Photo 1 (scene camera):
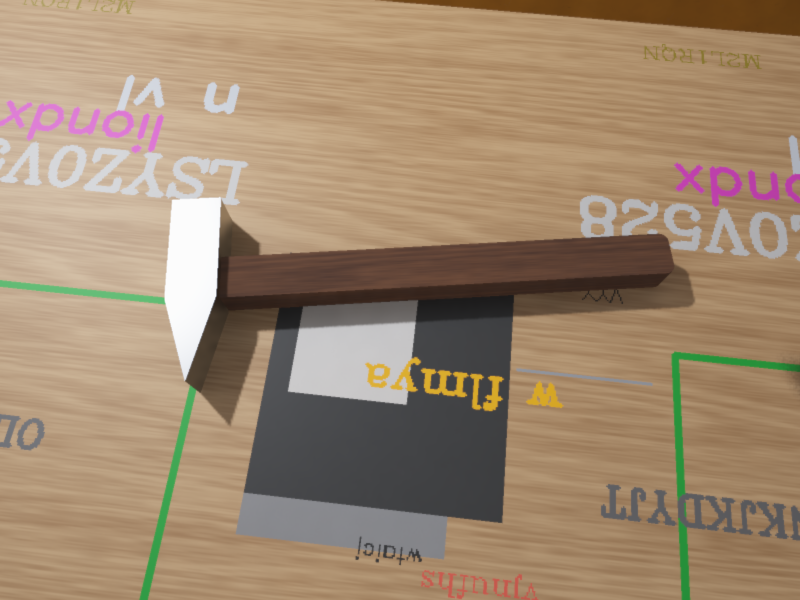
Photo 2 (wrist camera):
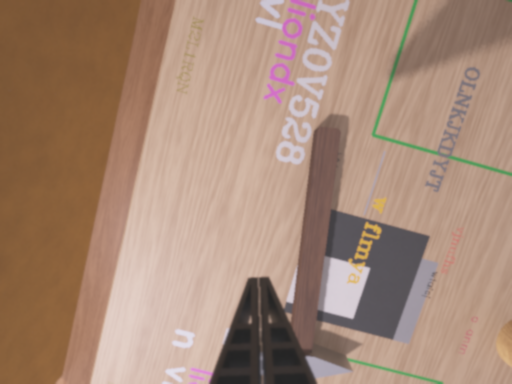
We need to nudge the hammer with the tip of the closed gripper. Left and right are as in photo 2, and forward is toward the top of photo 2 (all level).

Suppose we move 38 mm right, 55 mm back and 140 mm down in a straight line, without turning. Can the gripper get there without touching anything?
No.
